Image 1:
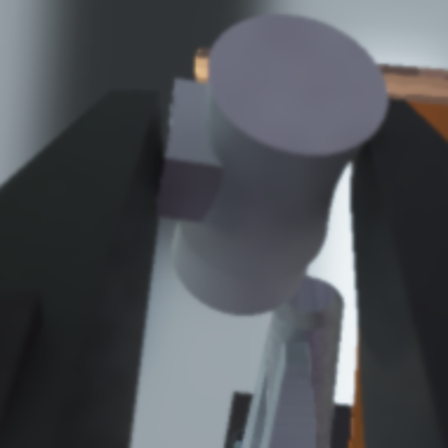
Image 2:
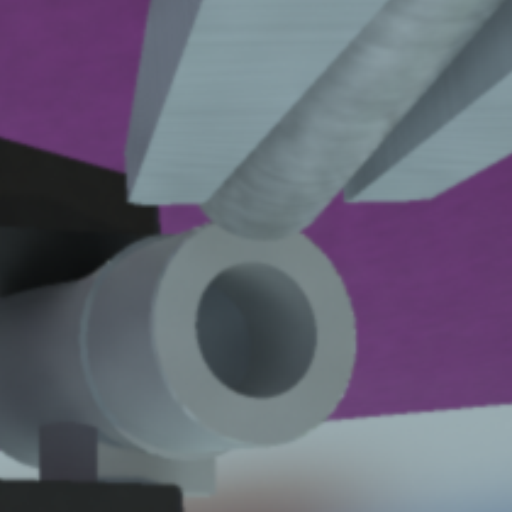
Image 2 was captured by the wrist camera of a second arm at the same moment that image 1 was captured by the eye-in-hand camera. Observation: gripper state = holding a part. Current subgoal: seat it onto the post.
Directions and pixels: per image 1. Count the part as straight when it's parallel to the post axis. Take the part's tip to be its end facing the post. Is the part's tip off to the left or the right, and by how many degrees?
The left, 10°
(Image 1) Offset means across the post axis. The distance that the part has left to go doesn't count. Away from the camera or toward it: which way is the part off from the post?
away
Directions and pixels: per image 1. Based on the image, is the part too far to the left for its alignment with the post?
Yes
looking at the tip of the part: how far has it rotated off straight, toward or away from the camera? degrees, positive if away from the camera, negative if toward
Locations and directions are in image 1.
+17°
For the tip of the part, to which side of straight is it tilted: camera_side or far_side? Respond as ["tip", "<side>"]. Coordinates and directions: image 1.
["tip", "far_side"]
